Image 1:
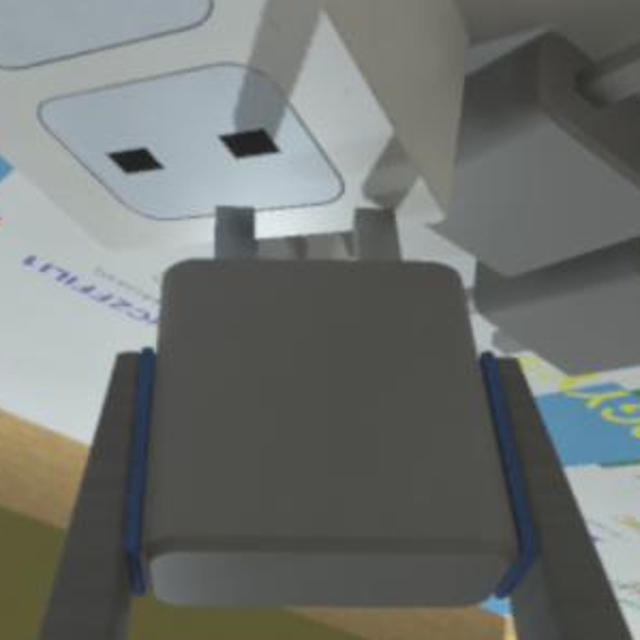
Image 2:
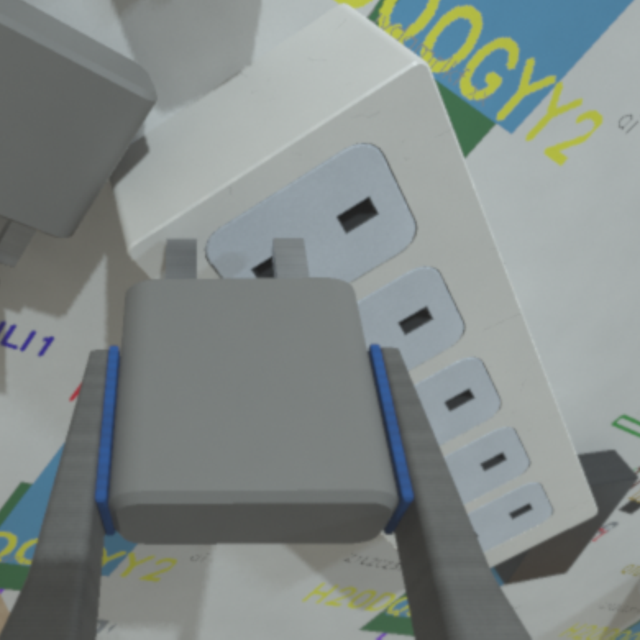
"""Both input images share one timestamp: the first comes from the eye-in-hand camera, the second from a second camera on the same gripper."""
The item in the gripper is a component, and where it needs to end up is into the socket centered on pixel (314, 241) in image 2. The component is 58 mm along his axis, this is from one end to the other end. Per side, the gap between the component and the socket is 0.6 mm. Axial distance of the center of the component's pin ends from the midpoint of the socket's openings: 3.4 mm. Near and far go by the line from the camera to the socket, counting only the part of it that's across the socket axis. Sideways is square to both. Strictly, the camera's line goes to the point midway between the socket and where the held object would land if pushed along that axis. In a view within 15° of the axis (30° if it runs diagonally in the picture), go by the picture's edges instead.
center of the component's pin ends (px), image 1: (303, 213)
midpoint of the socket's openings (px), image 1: (190, 153)
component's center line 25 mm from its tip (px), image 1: (311, 344)
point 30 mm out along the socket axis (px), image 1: (136, 322)
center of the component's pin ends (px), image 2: (234, 243)
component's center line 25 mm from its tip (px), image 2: (240, 343)
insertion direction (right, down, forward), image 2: [-0.21, -0.58, 0.79]
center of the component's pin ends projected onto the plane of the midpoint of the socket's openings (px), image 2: (230, 234)
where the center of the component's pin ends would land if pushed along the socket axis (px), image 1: (307, 195)
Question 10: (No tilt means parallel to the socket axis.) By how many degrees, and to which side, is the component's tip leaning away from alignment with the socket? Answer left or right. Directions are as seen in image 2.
16 degrees, right
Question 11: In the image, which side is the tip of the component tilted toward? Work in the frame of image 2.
Right
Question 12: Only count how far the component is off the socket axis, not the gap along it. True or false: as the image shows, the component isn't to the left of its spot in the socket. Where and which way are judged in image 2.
False
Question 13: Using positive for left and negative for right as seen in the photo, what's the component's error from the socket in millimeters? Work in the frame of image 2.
+15.1 mm
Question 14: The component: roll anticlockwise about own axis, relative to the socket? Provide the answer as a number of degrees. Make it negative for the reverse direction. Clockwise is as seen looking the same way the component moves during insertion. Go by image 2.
-29
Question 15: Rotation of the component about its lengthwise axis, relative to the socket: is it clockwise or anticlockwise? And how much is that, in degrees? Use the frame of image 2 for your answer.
29° clockwise
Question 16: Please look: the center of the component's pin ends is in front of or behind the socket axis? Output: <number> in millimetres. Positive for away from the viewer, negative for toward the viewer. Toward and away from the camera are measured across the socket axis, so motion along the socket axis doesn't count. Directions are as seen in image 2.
-13.4
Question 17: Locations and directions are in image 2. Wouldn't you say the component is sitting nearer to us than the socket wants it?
Yes
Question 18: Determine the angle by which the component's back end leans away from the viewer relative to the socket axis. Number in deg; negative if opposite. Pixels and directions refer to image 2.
+5
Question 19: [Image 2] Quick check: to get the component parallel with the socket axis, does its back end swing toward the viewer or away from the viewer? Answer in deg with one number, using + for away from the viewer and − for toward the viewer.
-5
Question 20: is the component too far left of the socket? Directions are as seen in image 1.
no
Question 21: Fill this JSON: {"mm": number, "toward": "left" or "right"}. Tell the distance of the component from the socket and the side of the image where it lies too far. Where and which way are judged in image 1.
{"mm": 20.0, "toward": "right"}
